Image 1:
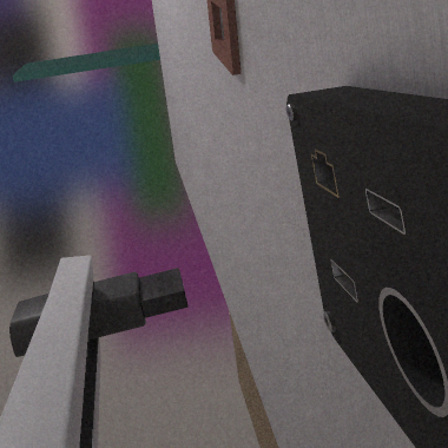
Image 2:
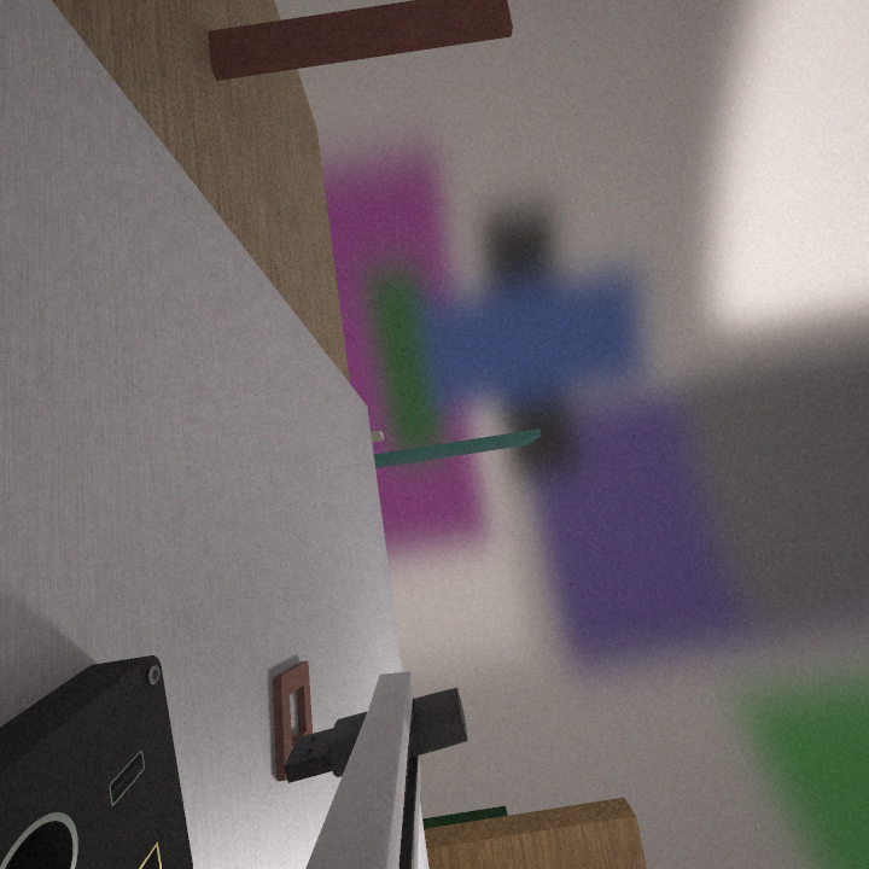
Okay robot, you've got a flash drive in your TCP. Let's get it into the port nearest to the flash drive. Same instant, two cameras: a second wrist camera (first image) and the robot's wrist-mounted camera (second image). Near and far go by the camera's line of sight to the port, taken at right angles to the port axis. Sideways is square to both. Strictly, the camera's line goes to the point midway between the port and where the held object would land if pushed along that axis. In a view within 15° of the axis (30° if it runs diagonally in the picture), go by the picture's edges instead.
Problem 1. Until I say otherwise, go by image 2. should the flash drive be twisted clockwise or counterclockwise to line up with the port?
counterclockwise
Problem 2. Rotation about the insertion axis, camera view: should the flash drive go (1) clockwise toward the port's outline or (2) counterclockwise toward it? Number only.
2
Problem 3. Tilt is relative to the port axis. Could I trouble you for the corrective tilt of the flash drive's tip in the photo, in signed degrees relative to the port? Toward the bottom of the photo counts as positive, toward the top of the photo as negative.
-5°
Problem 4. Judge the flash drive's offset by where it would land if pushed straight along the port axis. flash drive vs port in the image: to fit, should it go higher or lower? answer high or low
high
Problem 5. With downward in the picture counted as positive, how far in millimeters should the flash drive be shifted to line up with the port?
-2.0 mm
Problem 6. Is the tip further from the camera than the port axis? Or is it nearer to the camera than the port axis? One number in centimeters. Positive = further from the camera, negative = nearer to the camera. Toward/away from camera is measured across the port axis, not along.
0.34
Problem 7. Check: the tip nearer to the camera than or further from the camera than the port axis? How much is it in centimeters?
Further, 0.34 cm
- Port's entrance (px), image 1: (343, 279)
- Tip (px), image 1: (183, 286)
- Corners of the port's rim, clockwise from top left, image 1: (331, 260), (353, 282), (357, 301), (334, 277)
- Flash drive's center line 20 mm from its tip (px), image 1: (113, 304)
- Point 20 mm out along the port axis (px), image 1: (270, 290)
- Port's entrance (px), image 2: (127, 776)
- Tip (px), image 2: (292, 759)
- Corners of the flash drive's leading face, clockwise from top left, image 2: (297, 737), (301, 752), (287, 784), (283, 766)
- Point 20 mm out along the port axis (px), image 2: (202, 764)
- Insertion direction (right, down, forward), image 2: [-0.99, 0.15, -0.01]
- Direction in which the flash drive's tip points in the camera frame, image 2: [-0.97, 0.25, -0.02]
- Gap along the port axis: 4.30 cm
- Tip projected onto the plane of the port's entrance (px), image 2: (134, 784)
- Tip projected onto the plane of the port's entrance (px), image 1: (338, 263)
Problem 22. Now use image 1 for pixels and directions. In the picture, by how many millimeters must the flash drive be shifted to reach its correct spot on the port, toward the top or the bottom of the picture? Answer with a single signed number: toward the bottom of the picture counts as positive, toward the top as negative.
+4.0 mm
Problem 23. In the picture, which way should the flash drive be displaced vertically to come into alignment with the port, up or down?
Down
